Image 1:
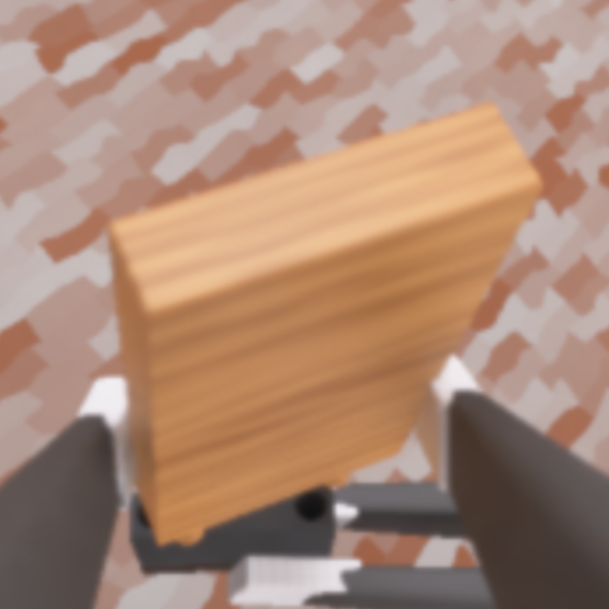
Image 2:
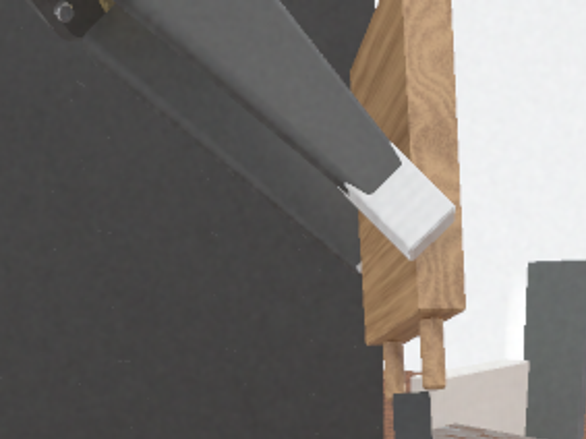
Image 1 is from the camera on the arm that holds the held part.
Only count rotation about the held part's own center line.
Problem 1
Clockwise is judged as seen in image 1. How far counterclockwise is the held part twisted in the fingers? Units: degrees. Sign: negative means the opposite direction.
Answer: +20.1
